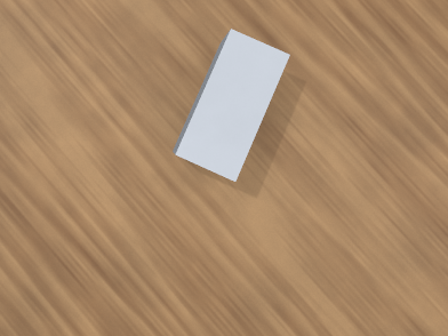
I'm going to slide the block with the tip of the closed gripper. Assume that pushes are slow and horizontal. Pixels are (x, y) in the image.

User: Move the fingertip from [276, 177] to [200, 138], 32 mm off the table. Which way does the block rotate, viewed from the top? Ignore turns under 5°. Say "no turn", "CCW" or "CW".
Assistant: CW
